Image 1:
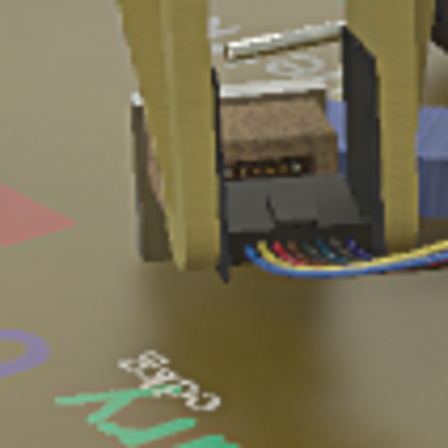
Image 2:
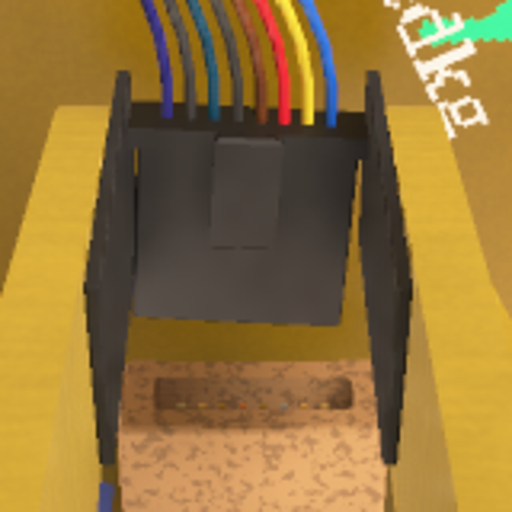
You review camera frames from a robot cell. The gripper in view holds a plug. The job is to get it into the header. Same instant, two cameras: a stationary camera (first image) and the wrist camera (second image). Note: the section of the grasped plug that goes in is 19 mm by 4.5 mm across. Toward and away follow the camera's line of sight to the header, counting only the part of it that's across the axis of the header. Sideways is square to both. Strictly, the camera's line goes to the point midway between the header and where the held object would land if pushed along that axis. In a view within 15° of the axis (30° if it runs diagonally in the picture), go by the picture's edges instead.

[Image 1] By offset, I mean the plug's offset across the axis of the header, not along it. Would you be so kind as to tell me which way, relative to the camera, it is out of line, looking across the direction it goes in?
Toward the camera
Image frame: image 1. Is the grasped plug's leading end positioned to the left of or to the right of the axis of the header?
Right
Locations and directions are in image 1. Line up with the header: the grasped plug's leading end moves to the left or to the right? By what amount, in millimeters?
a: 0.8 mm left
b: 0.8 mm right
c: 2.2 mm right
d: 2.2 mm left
d
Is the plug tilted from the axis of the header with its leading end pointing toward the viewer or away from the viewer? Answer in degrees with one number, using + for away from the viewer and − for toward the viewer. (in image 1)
2
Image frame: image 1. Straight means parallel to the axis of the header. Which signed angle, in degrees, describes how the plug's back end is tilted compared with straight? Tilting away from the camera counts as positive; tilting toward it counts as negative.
-2°
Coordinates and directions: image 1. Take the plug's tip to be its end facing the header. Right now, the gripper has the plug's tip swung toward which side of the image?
Right
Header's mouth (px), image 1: (251, 176)
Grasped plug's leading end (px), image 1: (277, 192)
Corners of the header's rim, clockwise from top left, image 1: (185, 166), (316, 154), (318, 185), (186, 197)
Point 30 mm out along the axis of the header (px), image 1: (294, 254)
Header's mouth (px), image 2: (253, 393)
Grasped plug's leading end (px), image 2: (236, 309)
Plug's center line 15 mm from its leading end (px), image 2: (245, 170)
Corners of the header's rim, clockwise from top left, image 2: (154, 377), (351, 377), (354, 408), (151, 408)
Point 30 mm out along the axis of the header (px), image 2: (253, 123)
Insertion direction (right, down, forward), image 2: [0.00, 0.94, 0.35]
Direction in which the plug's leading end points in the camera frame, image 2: [-0.06, 0.93, 0.36]
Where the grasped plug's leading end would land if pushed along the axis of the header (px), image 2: (237, 405)
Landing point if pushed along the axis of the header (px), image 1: (261, 163)
